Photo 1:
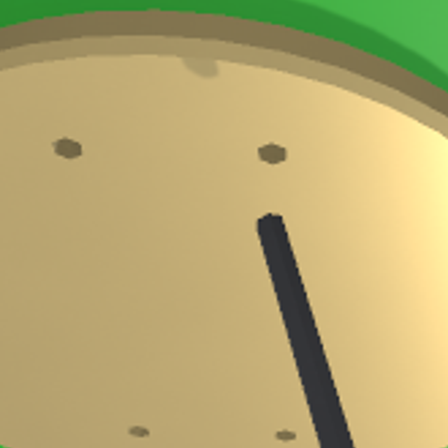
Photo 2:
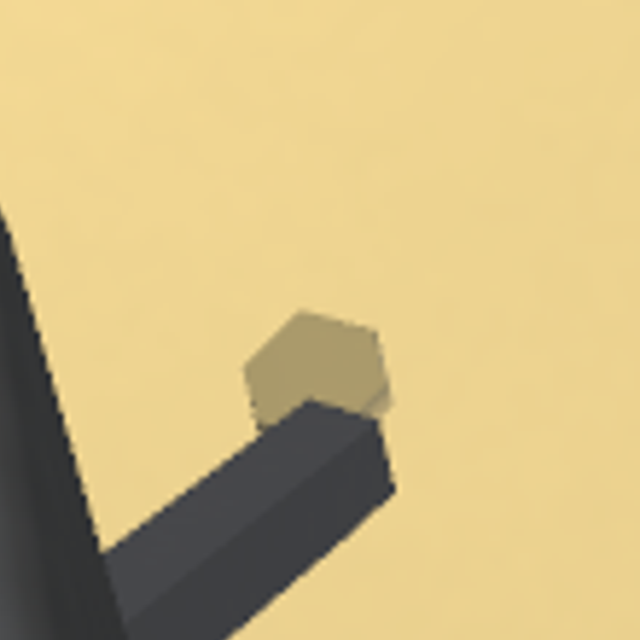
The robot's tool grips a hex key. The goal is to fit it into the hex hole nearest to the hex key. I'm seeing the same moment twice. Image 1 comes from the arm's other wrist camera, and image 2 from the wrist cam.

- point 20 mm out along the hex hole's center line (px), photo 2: x=354, y=510
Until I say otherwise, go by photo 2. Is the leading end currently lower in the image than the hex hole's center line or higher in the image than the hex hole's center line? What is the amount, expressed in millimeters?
lower, 0.5 mm
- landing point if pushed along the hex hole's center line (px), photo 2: x=311, y=408
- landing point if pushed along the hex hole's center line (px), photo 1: x=274, y=151
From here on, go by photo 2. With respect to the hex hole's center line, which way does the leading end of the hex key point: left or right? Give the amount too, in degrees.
right, 16°
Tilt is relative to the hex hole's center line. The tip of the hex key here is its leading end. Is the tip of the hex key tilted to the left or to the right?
The tip is tilted to the right.
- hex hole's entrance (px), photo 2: x=318, y=386
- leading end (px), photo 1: x=268, y=221
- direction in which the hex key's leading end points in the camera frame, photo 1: [-0.27, -0.72, 0.64]
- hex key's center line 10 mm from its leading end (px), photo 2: x=200, y=570
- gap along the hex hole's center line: 10.2 mm
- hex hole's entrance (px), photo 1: x=272, y=154
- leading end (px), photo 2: x=328, y=468
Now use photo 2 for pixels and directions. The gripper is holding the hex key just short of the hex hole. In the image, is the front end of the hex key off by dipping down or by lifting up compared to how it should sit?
up
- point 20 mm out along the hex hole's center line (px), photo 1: x=259, y=299
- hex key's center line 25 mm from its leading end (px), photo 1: x=330, y=426
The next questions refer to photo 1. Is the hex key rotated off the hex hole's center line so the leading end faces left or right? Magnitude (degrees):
left, 17°
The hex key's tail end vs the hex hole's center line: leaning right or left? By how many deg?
right, 17°
